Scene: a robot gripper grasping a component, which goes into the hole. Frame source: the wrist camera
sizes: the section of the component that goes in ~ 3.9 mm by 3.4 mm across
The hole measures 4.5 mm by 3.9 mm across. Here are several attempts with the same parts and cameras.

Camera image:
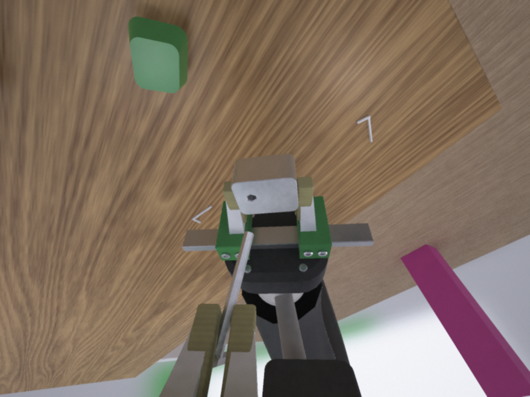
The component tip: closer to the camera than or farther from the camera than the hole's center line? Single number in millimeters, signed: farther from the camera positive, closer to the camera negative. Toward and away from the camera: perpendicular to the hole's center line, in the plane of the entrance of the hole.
-2.2
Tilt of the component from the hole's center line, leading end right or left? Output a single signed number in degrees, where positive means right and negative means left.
10
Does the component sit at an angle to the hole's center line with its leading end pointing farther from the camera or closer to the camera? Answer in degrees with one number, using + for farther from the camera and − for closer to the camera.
-15

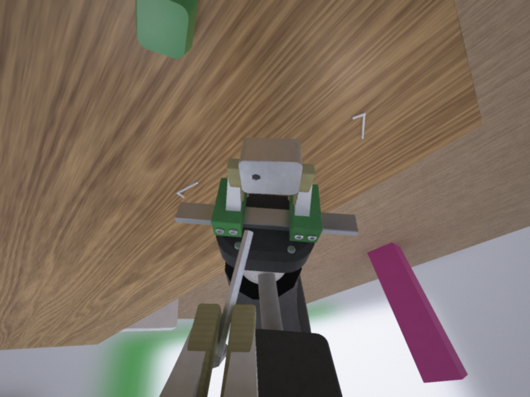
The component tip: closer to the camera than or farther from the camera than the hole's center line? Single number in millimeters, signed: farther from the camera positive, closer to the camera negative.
-2.4
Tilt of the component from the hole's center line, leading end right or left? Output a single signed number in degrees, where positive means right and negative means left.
8
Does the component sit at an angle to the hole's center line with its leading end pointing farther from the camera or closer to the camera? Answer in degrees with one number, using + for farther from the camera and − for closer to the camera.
-16

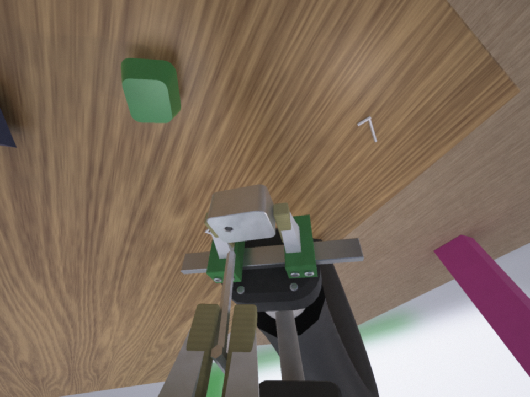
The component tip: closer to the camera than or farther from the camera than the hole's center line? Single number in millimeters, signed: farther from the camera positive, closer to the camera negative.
0.6
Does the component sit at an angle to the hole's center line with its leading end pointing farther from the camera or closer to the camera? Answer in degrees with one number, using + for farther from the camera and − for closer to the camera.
22

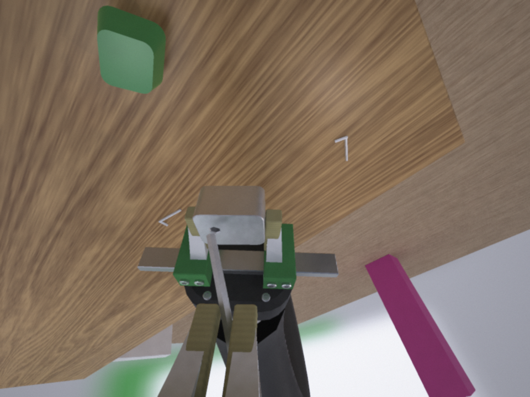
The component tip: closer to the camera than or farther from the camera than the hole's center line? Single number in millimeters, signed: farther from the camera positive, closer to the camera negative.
-3.5
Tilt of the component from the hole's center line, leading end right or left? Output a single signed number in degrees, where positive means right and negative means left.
-20
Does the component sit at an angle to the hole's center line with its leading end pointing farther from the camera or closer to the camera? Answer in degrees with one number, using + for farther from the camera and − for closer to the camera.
-6

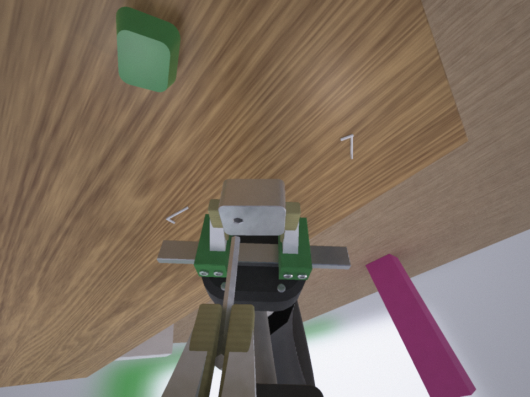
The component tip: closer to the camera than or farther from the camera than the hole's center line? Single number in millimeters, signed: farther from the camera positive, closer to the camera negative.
0.0
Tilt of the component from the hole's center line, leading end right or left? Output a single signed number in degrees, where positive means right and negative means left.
0
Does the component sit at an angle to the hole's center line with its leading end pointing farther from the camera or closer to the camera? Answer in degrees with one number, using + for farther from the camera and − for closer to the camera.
0

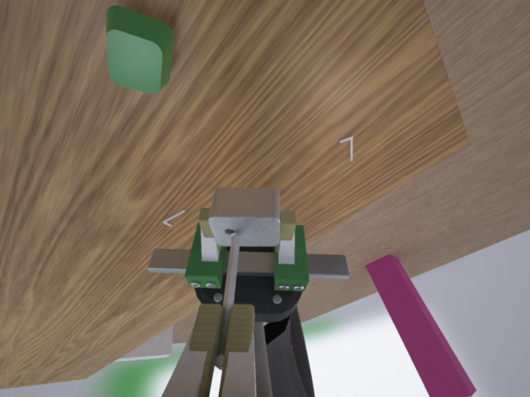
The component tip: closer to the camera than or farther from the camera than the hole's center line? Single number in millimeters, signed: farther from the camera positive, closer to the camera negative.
1.5
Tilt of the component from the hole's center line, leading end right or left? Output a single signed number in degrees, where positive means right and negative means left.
0
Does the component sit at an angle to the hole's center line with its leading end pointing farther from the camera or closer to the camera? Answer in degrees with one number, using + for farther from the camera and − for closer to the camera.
0
